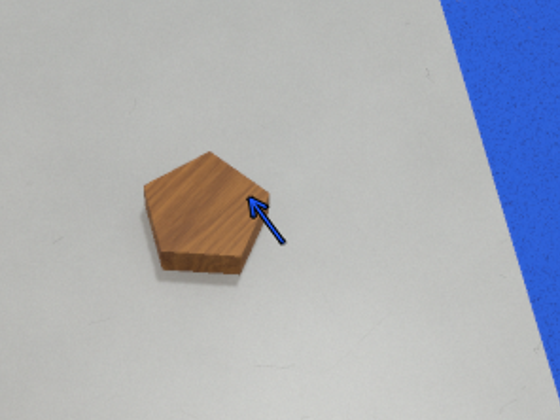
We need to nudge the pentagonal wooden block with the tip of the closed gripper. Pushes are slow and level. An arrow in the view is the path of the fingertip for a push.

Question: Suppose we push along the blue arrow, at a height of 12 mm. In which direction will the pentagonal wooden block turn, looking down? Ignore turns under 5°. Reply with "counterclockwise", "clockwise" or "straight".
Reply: counterclockwise

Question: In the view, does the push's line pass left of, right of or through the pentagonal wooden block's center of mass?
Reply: Right of it

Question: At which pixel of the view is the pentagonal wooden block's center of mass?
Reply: (205, 216)

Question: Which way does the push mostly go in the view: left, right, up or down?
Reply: up

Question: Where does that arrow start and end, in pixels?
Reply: From (282, 241) to (250, 199)
